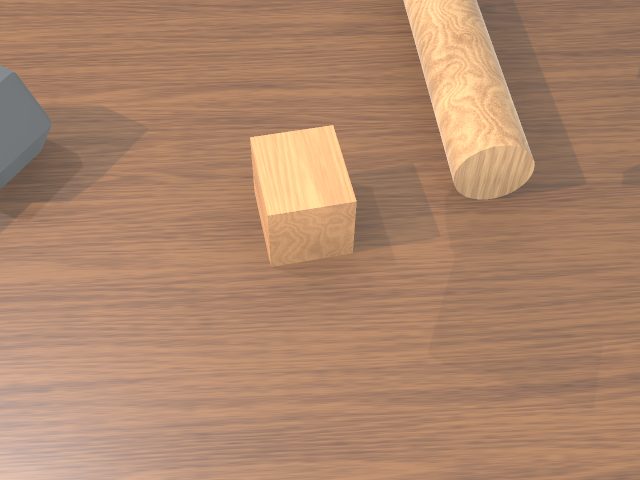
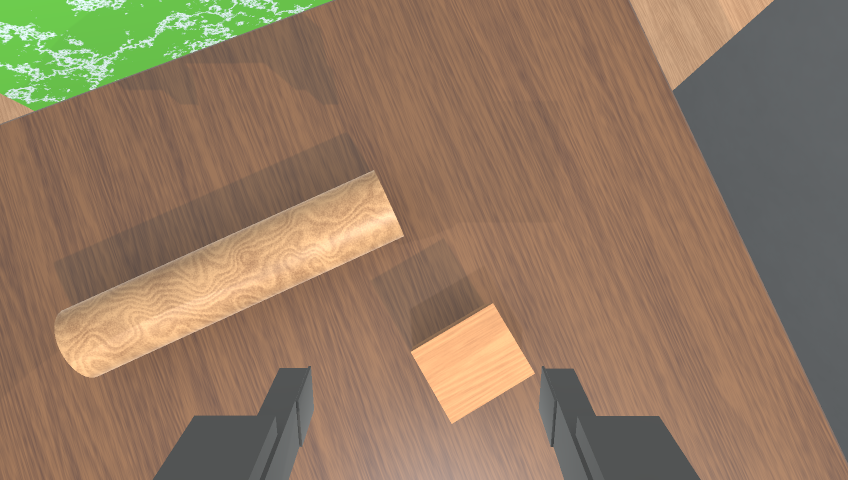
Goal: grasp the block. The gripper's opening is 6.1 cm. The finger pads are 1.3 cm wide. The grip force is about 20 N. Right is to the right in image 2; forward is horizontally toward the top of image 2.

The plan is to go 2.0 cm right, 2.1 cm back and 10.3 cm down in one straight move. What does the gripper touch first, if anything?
Nothing
